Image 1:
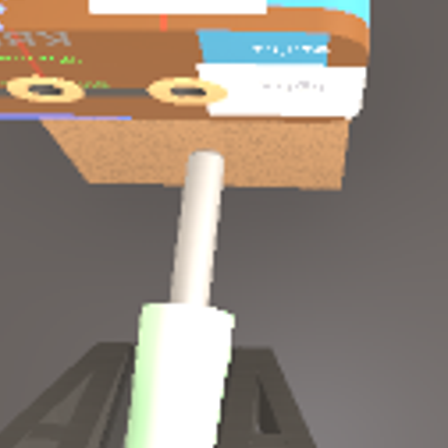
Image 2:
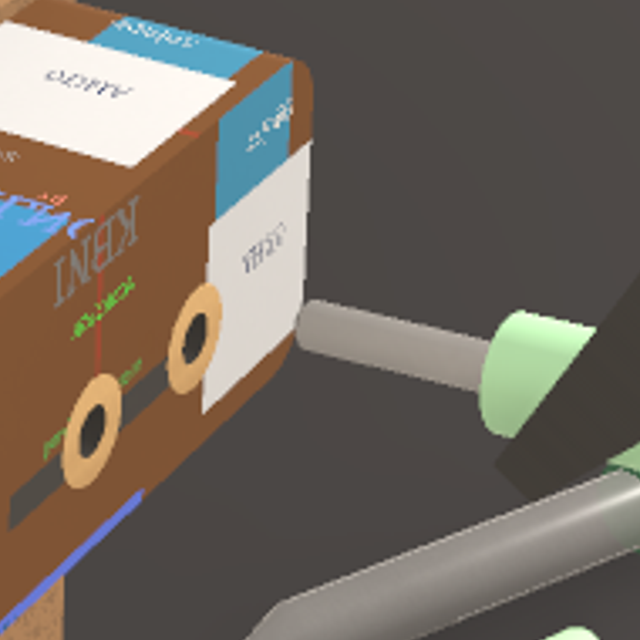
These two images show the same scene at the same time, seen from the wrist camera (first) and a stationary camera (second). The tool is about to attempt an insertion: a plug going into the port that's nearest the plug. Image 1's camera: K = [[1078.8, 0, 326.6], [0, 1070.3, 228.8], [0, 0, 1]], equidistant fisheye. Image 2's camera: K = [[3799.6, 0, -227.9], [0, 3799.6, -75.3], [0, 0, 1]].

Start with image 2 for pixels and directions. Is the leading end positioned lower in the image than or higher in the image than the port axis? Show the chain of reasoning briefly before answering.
Leading end at (303, 322), port at (194, 338)
Gap along the axis ≈ 8.0 mm
Pushed straight in, it lands at (212, 295)
Its miss has a component of 46.3 px toward the top of the picture
Scale that way ≈ 12.54 px/mm
Offset = 46.3 / 12.54 = 3.7 mm
Answer: Higher
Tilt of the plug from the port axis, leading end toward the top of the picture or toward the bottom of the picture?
Down
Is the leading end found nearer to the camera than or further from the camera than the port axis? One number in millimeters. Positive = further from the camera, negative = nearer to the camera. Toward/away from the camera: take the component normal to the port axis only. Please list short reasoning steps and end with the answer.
Image 2: leading end at (303, 322), port at (194, 338)
Image 1: leading end at (207, 153), port at (187, 91)
Let g be the gap along the axis, d the offset away from image 2's camera, and s the offset downward in image 2
s ≈ -3.7 mm
In image 2 it looks 7.8 mm out along the axis: 0.92 g + 0.39 d = 7.8
In image 1 it looks 2.5 mm across the axis (right is positive): 0.9 d - 0.43 s = 2.5
Solving: g = 8.1 mm, d = 1.0 mm
Answer: 1.0
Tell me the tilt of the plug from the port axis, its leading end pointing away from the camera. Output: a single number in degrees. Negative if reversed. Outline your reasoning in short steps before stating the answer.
Leading end at (303, 322)
20 mm back along its center line: (533, 378)
If it were straight, that would be at (539, 393)
The difference has a component of 8.4 px nearer to the camera
At about 4.21 px/mm, that's 8.4 / 4.21 = 2.0 mm
Its rear end leans asin(2.0 / 20) = 6° that way, so its leading end points further from the camera
Answer: 6
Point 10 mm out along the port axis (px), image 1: (182, 176)
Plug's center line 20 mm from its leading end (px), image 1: (185, 332)
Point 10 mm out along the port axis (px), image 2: (307, 373)
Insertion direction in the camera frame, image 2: [-0.83, -0.22, 0.51]
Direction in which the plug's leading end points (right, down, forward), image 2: [-0.79, -0.15, 0.59]
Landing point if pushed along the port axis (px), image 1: (211, 84)
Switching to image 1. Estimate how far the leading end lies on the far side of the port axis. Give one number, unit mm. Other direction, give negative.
-2.9
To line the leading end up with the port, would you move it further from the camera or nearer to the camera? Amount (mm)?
2.9 mm further
